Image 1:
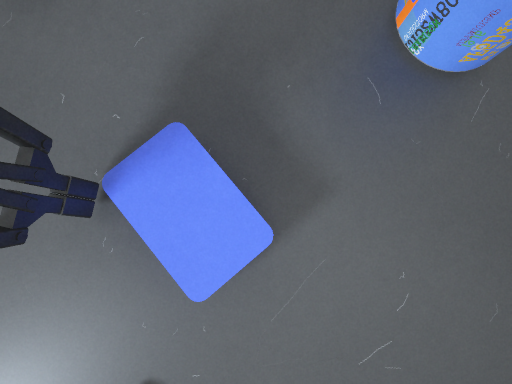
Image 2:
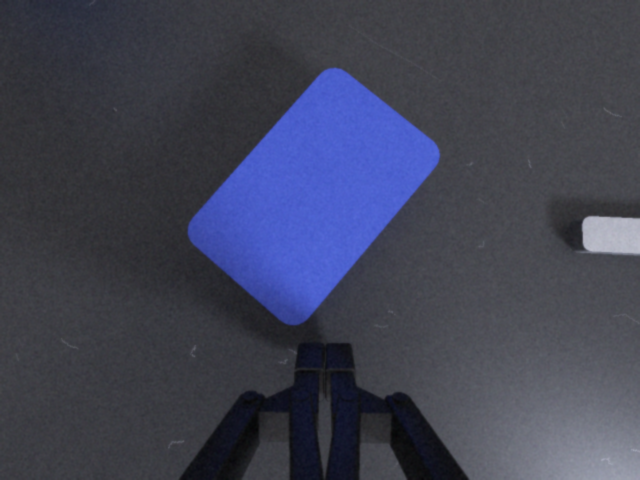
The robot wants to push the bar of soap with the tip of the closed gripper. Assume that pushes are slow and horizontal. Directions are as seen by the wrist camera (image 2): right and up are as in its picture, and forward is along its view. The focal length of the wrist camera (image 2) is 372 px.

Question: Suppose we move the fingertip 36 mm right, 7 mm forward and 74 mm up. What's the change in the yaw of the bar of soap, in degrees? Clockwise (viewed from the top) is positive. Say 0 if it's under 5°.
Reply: -9

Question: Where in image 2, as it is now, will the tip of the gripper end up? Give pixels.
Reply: (410, 174)

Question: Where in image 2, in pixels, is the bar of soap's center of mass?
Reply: (315, 199)

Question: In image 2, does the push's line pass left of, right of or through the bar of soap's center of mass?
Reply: Right of it

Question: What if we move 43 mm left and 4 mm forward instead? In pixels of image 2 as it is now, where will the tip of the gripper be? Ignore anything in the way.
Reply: (220, 353)

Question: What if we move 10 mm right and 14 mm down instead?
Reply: (349, 392)

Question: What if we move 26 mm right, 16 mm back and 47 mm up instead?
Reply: (399, 240)

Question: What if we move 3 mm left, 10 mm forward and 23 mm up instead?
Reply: (318, 296)
